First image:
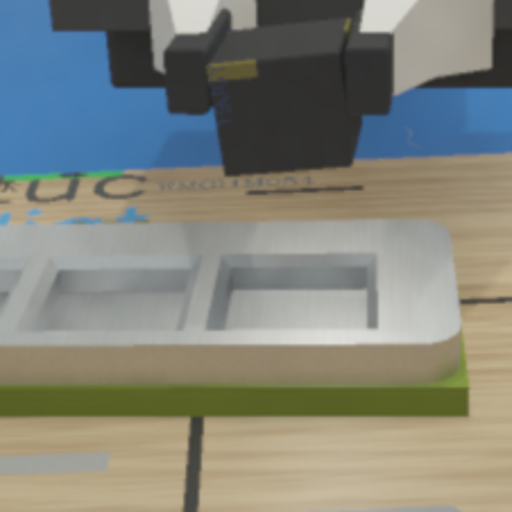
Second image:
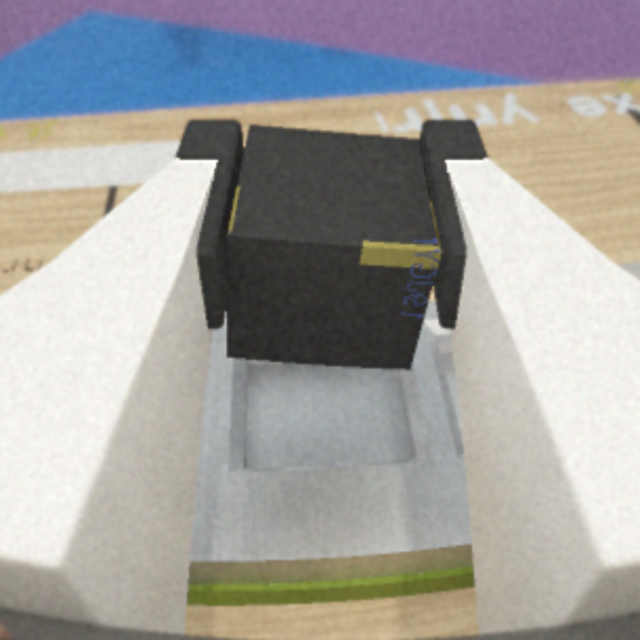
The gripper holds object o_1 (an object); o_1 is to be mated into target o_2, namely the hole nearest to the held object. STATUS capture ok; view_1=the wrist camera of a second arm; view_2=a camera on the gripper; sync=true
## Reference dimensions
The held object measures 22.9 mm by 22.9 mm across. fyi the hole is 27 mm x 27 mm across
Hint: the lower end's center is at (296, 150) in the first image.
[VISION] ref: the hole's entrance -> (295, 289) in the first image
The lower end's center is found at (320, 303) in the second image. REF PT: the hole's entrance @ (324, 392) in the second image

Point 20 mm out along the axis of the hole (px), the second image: (323, 305)
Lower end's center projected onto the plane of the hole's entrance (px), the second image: (322, 418)

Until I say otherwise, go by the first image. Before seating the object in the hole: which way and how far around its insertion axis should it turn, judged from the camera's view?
counterclockwise 4°

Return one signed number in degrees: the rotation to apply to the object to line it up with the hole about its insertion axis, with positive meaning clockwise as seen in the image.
-4
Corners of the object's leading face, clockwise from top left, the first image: (244, 135), (363, 124), (352, 167), (224, 178)
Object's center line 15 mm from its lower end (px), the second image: (331, 217)
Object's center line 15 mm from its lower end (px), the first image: (285, 71)
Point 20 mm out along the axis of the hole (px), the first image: (291, 191)
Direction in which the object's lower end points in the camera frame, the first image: [0.14, 0.90, 0.42]
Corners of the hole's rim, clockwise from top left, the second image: (245, 337), (394, 330), (418, 451), (242, 461)

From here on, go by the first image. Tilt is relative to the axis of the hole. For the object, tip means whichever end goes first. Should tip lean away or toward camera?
away

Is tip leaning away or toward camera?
toward
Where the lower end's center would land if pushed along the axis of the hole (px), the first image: (300, 276)
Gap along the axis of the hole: 25.8 mm

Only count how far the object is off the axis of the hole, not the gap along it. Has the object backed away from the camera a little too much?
Yes

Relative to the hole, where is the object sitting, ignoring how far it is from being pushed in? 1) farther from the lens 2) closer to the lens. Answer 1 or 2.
1

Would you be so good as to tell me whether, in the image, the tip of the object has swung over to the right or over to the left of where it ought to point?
It has swung 5° over to the right.

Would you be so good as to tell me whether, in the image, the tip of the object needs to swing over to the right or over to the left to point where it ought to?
It needs to swing 5° over to the left.

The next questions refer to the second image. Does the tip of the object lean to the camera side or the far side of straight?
It leans to the far side, by 2°.

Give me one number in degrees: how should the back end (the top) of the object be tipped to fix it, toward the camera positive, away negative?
-2°

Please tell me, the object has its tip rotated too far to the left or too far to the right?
Too far to the left.

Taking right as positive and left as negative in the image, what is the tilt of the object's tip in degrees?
-6°
